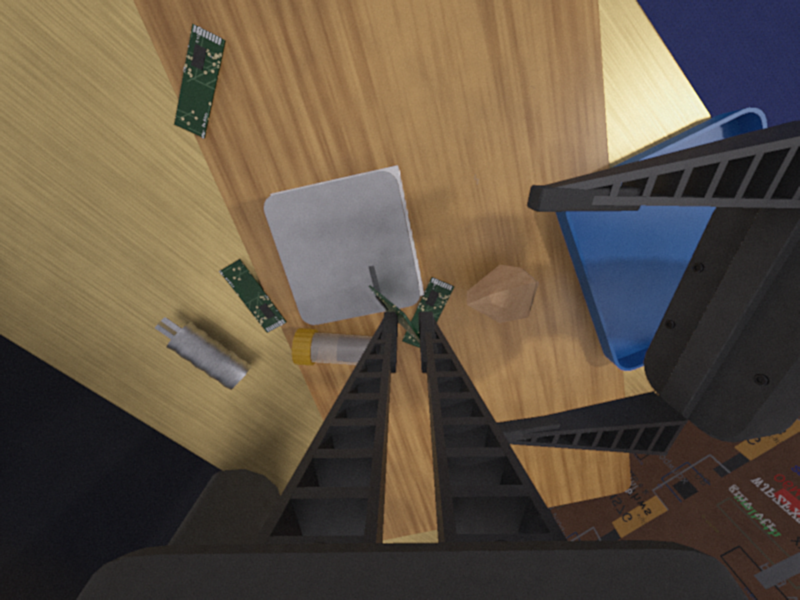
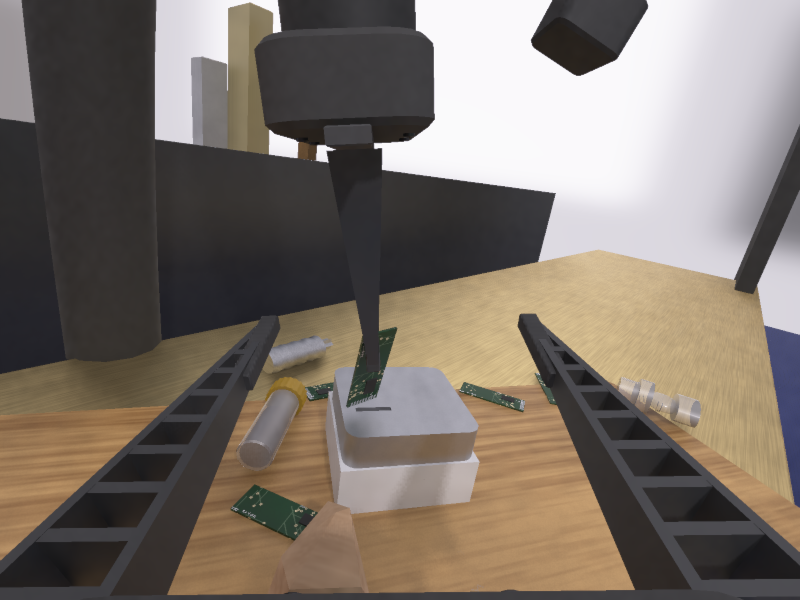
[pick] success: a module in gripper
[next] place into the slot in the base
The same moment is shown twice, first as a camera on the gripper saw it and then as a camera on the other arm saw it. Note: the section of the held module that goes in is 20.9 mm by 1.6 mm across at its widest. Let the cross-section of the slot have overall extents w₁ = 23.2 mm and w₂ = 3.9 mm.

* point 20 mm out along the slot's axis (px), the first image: (372,292)

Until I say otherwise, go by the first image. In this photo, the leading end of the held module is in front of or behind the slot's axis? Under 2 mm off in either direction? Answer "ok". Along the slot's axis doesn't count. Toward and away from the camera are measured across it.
behind

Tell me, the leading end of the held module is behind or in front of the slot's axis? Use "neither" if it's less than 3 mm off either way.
behind

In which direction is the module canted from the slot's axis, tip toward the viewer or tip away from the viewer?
away

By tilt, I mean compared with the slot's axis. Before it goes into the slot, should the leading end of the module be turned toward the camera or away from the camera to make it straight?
toward
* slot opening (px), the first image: (375,282)

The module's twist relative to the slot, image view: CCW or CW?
CCW

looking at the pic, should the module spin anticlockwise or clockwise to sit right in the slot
clockwise

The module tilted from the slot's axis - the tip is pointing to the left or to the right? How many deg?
18.5° left

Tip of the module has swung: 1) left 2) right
1
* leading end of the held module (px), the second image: (361,401)
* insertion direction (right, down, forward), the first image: [-0.01, -0.34, 0.94]
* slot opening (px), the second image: (373,409)
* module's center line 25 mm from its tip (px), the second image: (368,376)
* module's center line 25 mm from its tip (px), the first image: (390,308)
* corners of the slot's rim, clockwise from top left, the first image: (368,266), (374,265), (382,298), (376,299)
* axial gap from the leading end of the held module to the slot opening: 6 mm
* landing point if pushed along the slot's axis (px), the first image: (378,295)

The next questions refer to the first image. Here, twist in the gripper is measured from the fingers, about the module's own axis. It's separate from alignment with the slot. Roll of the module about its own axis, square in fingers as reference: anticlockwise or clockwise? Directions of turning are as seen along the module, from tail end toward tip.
anticlockwise
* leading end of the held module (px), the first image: (378,298)
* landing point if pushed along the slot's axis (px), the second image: (360,409)
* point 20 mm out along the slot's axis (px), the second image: (377,381)

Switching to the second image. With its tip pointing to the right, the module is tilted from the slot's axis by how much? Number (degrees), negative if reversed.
-5.3

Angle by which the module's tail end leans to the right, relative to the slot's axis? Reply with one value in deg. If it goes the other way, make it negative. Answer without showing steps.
5.3
